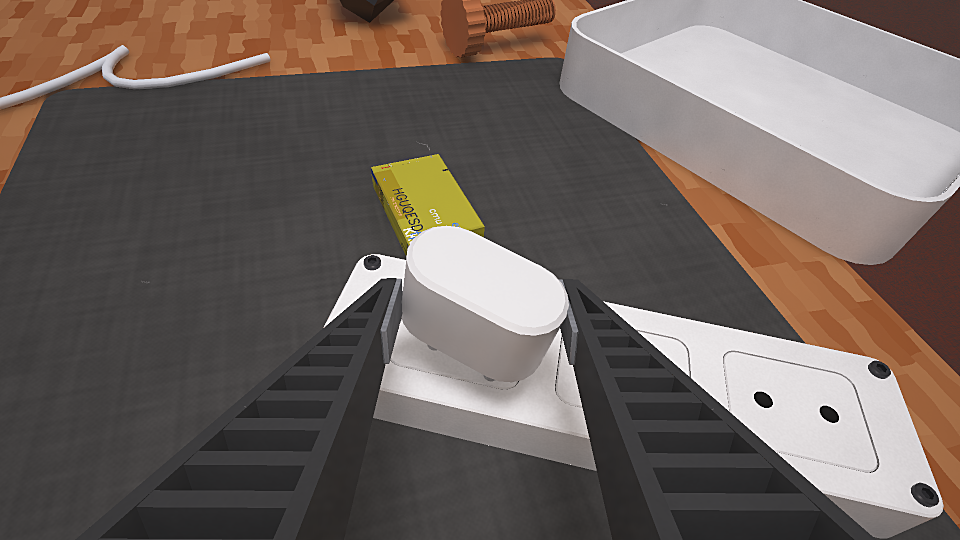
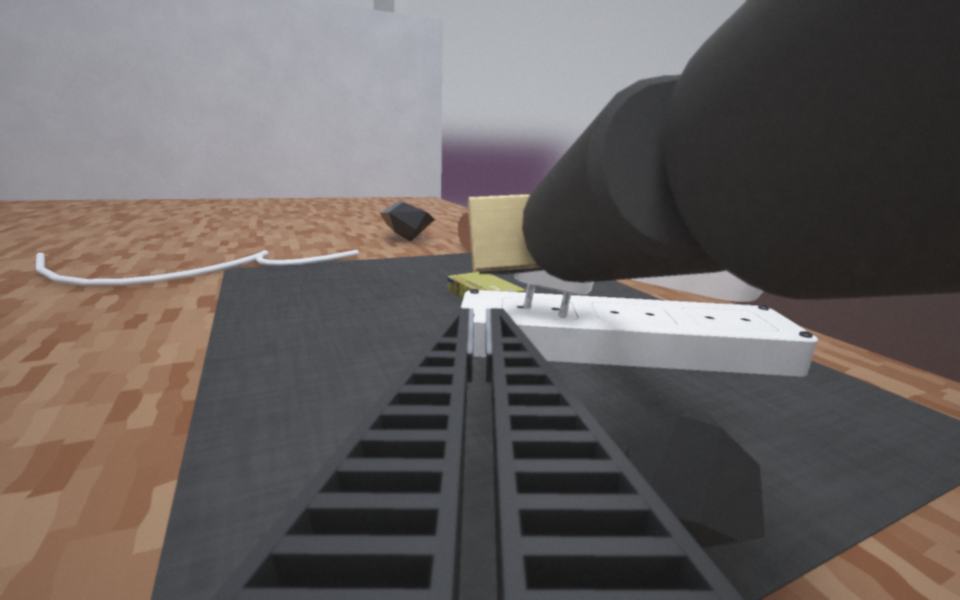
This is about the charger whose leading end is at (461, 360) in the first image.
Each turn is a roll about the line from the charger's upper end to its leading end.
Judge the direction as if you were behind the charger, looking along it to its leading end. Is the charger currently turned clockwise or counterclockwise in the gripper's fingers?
clockwise
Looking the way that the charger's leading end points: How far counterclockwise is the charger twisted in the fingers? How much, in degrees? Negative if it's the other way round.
-26
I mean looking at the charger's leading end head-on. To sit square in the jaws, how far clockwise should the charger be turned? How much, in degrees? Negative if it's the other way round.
+26
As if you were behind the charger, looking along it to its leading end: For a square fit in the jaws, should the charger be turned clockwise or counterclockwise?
counterclockwise
